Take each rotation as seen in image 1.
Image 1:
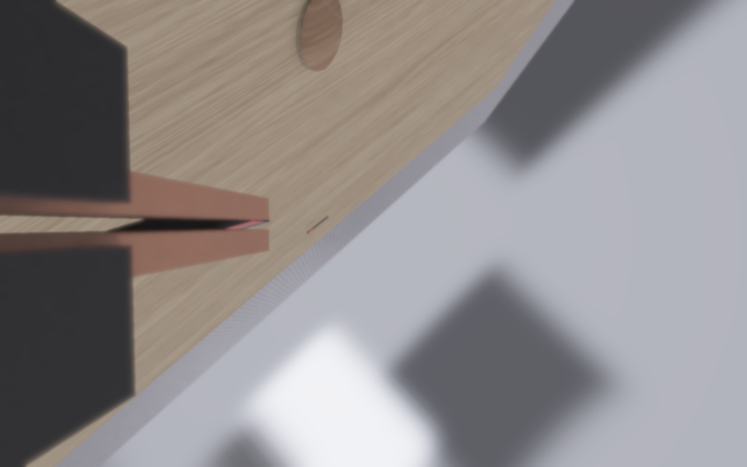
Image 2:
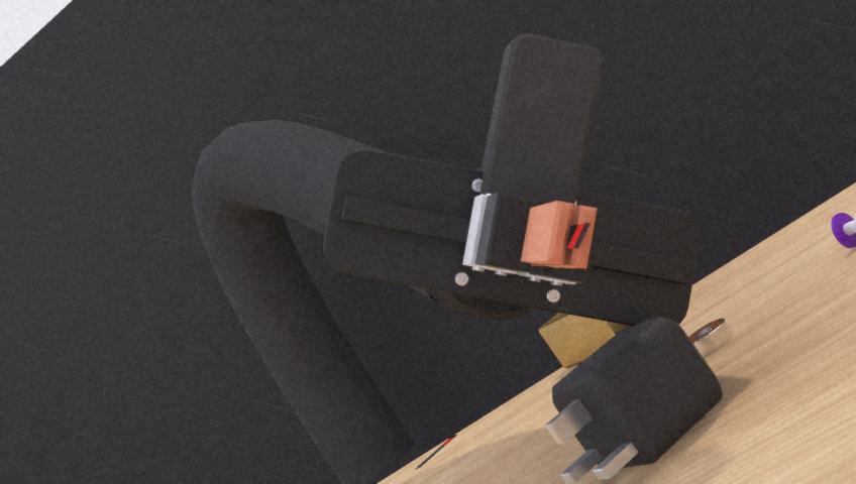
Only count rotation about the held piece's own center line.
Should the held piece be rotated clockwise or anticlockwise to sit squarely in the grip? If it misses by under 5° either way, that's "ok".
Clockwise
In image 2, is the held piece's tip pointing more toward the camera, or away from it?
Toward
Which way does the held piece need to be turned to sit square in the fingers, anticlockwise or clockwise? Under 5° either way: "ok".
Clockwise
